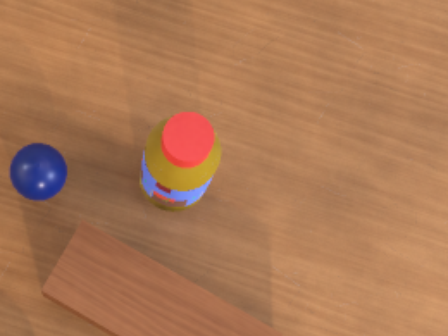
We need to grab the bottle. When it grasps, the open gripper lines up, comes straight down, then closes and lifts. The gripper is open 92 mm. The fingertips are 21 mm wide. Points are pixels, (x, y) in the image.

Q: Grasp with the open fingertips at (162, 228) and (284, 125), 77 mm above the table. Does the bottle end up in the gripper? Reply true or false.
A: false
